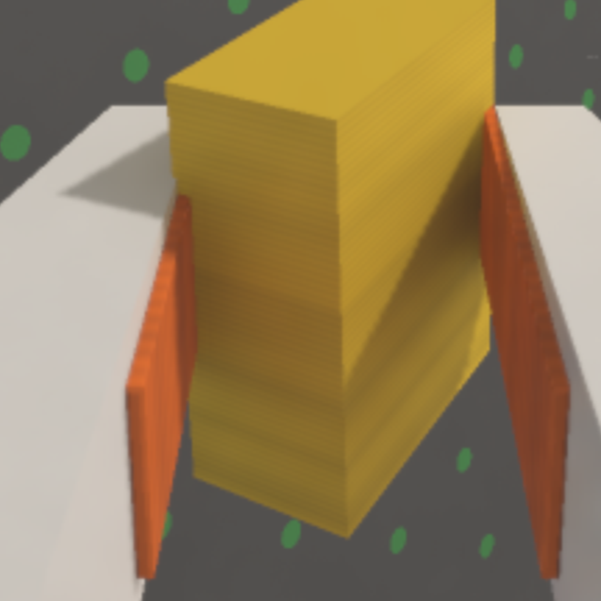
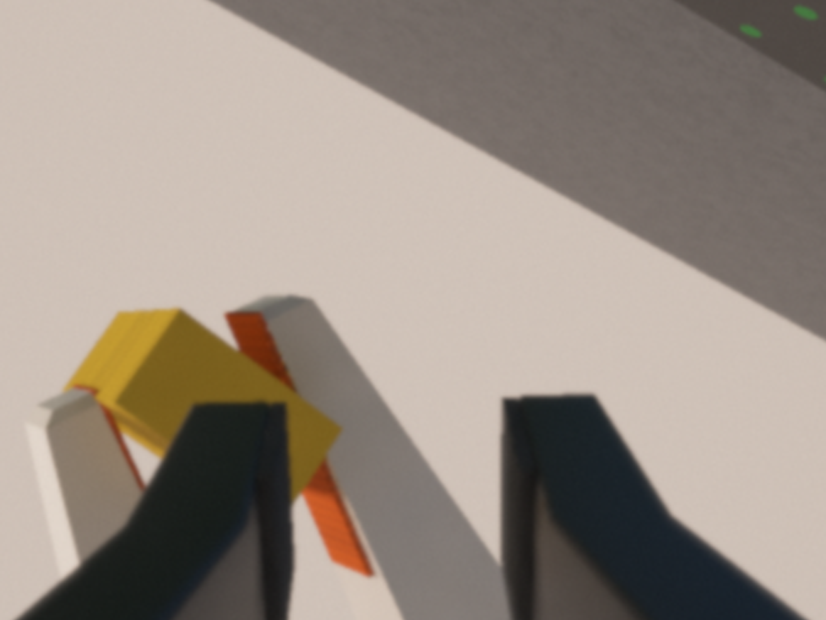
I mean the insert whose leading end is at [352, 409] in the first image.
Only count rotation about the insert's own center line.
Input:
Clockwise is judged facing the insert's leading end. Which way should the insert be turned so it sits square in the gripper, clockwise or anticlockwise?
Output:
clockwise
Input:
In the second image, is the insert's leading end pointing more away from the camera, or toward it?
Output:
toward
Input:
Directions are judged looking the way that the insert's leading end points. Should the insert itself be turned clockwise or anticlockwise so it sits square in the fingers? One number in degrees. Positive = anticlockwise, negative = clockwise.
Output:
29.4
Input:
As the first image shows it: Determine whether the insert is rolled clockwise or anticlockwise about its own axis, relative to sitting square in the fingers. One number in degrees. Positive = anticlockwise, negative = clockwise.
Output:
-29.4
